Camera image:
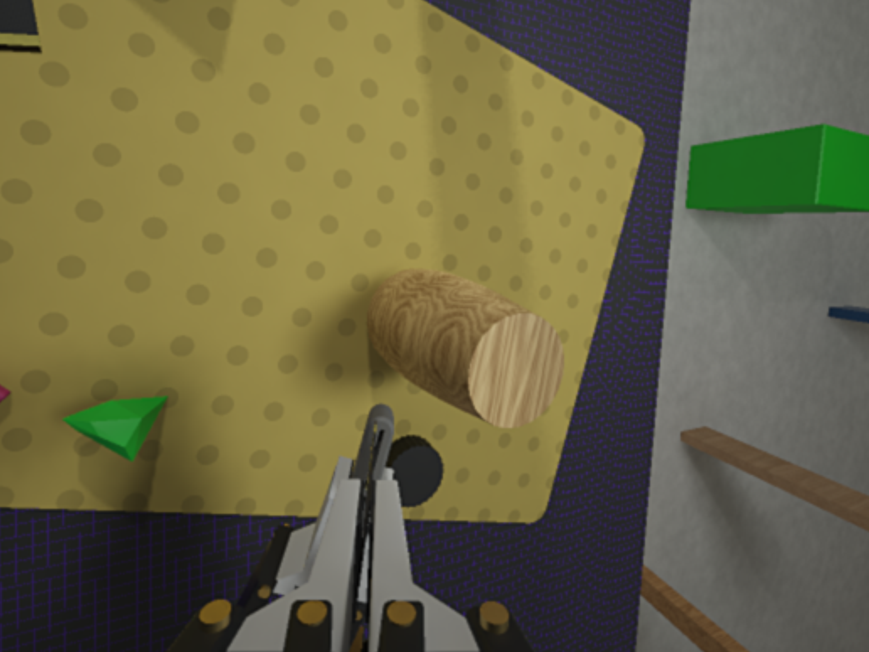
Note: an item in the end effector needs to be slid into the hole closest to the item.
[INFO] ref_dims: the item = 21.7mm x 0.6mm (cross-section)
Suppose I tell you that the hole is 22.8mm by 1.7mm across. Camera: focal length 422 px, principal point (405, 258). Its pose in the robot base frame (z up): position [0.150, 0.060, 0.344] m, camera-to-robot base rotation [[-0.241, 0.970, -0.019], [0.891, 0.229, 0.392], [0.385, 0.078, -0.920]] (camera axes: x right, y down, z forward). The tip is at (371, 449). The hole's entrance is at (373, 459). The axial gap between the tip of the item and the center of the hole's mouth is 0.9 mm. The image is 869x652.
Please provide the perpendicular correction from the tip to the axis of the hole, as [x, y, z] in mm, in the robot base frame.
[3.9, 1.6, 0.6]
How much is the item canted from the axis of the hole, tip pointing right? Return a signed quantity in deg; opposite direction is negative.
0.0
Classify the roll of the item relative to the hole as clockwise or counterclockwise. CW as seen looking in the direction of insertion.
counterclockwise
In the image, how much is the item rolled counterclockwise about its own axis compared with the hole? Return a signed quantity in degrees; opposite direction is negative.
7.9
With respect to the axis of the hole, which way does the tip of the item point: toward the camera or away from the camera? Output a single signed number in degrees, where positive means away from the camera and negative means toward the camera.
0.0
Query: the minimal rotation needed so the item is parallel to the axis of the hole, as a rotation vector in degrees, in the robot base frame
[0, 0, 0]
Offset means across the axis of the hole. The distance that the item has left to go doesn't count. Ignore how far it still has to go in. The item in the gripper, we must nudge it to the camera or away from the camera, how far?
Away from the camera, 4 mm.
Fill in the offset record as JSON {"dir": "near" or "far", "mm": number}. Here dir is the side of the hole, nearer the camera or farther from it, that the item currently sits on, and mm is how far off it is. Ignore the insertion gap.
{"dir": "near", "mm": 4}
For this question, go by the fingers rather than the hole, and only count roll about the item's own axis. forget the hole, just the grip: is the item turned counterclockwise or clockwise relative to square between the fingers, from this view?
clockwise
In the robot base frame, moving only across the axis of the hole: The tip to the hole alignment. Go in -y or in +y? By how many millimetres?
+y, 2 mm
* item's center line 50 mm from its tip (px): (365, 537)
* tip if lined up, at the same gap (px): (373, 460)
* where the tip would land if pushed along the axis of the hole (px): (372, 448)
